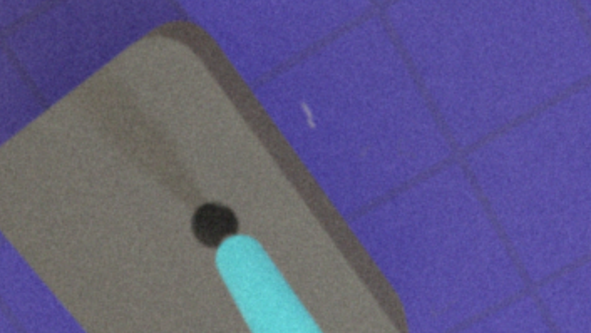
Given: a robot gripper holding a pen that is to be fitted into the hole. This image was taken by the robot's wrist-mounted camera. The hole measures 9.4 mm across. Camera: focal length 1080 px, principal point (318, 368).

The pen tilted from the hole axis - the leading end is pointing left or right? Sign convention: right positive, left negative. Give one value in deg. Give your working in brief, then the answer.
Leading end at (225, 234)
50 mm back along its center line: (279, 322)
If it were straight, that would be at (199, 325)
The difference has a component of 75.9 px right
At about 6.52 px/mm, that's 75.9 / 6.52 = 11.6 mm
Its back end leans asin(11.6 / 50) = 13° that way, so its leading end points left
=> -13
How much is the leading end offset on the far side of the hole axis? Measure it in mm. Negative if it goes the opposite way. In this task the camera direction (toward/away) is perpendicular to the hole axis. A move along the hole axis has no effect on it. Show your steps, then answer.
Leading end at (225, 234), hole at (214, 225)
Gap along the axis ≈ 0.3 mm
Pushed straight in, it lands at (225, 234)
Its miss has a component of 5.5 px to the far side
Scale that way ≈ 4.93 px/mm
Offset = 5.5 / 4.93 = 1.1 mm
=> +1.1
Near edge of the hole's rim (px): (221, 202)
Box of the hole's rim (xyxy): [190, 201, 238, 248]
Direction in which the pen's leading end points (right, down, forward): [-0.24, -0.38, 0.89]
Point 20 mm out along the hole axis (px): (204, 255)
